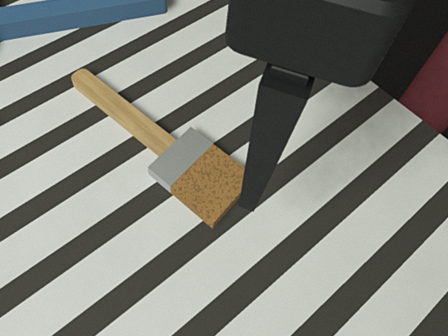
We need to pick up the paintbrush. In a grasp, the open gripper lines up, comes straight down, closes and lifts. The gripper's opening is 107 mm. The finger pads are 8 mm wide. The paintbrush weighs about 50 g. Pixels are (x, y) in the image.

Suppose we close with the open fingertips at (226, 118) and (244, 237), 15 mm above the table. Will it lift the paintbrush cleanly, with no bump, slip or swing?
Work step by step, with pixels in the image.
Way in: clear.
Between the pads: nothing. They close 3 mm short of it.
Answer: No
